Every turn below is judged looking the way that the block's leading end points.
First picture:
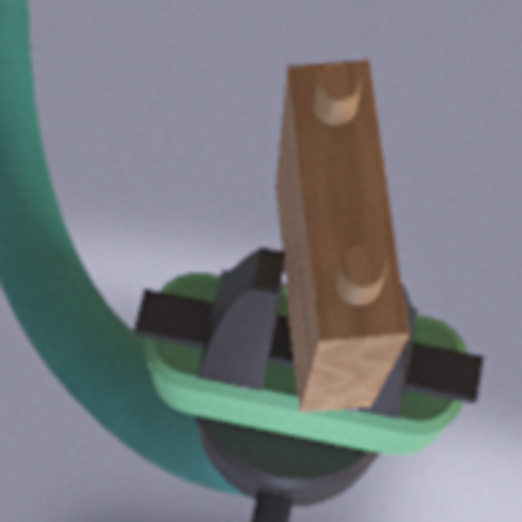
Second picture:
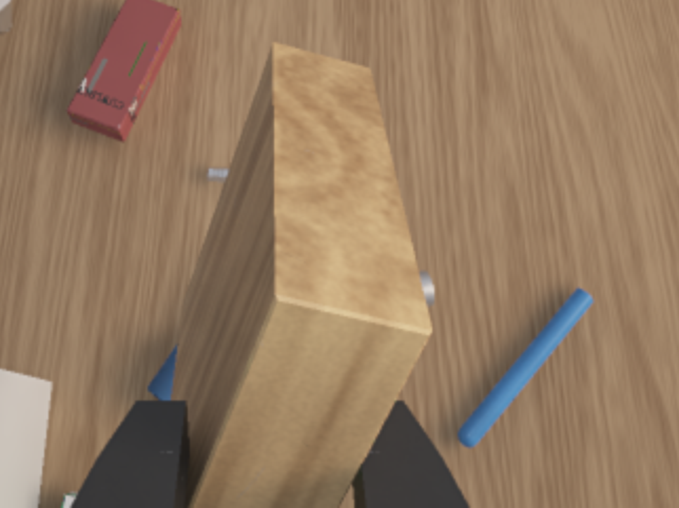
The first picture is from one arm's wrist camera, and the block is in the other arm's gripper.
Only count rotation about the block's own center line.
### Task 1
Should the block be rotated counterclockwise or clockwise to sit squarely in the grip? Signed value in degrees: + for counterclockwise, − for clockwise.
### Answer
17.0
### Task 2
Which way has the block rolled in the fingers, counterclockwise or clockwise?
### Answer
clockwise
